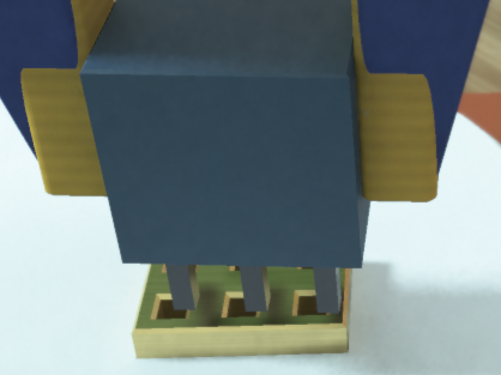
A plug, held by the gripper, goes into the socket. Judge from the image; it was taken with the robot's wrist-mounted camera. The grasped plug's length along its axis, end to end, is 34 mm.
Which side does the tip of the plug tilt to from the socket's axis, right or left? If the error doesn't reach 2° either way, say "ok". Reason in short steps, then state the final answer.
Tip at x=263, y=279
30 mm back along its center line: x=234, y=58
If it were straight, that would be at x=235, y=54
The difference has a component of 1.6 px left
At about 10.18 px/mm, that's 1.6 / 10.18 = 0.2 mm
Its rear end leans asin(0.2 / 30) = 0° that way
Answer: ok
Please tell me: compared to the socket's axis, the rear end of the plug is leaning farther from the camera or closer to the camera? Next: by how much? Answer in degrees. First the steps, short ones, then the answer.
If it were straight, the plug would be seen about 49° from end-on
It's seen about 47° from end-on
Its rear end leans 49 - 47 = 2° closer to the camera, so its tip points farther from the camera
Answer: closer, 2°
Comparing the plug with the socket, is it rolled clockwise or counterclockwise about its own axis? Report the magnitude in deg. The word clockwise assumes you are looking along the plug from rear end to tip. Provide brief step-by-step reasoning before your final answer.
Across its tip, its midline runs from x=183, y=277 to x=344, y=280
Matched to the socket, that would run from x=182, y=281 to x=344, y=277
So it's rolled about 4° clockwise
Answer: clockwise, 4°
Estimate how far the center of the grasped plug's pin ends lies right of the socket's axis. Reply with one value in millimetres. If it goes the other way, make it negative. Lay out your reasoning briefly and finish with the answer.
Tip at x=263, y=279, socket at x=245, y=280
Gap along the axis ≈ 2.8 mm
Pushed straight in, it lands at x=266, y=297
Its miss has a component of 17.8 px right
Scale that way ≈ 8.71 px/mm
Offset = 17.8 / 8.71 = 2.0 mm
Answer: 2.0
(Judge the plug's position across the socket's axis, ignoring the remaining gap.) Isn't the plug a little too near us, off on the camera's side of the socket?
Yes
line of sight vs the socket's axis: 49°
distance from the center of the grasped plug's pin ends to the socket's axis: 4.0 mm
